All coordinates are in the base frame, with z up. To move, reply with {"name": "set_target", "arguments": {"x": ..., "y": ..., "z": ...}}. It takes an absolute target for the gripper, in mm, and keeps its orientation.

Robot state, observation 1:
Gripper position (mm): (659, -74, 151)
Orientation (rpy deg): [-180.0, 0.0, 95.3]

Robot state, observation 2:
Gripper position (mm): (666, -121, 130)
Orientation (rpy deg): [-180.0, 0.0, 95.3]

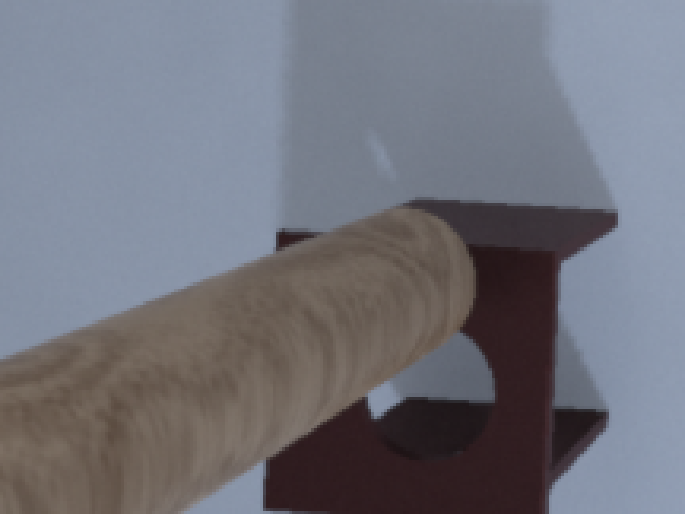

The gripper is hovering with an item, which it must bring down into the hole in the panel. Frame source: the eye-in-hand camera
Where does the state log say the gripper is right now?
(666, -121, 130)

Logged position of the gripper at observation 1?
(659, -74, 151)
